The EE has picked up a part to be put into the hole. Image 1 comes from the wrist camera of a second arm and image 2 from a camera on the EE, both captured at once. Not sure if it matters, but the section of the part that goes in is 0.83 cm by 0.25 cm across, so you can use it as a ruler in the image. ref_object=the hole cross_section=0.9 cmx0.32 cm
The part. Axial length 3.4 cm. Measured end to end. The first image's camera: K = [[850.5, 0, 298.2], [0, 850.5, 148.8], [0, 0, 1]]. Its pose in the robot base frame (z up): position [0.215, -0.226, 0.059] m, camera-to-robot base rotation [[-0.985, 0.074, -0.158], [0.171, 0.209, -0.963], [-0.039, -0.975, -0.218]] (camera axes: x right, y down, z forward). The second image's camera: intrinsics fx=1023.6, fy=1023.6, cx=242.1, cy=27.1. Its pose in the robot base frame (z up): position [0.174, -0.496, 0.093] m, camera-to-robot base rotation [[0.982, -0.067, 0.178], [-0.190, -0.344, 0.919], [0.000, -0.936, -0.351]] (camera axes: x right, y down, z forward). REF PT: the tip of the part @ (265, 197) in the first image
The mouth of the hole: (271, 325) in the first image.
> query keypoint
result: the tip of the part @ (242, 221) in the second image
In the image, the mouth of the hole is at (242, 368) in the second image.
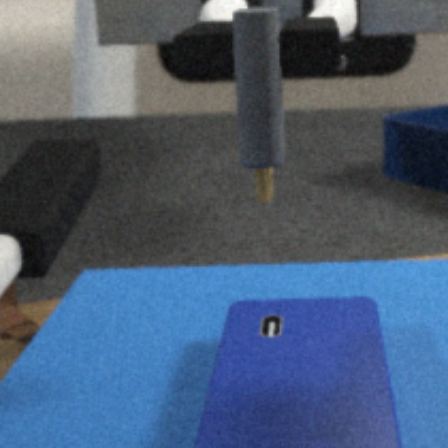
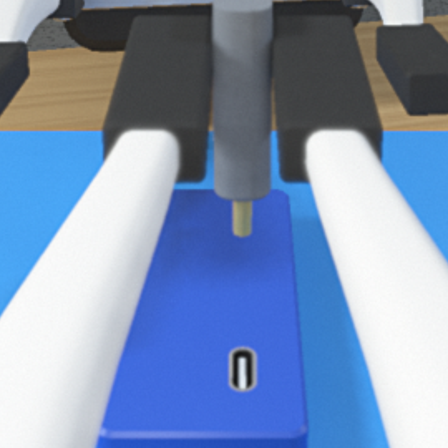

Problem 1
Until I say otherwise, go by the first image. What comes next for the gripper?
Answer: It's lined up and straight, so guide it straight in.
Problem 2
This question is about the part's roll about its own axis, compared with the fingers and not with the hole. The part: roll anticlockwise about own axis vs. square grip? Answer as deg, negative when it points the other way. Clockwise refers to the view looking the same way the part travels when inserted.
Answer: 0.0
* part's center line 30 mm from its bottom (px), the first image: (256, 31)
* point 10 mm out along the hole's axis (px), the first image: (268, 275)
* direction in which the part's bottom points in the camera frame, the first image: [0.04, 0.98, 0.22]
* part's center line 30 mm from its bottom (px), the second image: (242, 20)
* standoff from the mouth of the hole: 25.1 mm
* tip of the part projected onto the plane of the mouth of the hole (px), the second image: (242, 368)
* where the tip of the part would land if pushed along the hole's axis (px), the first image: (271, 325)
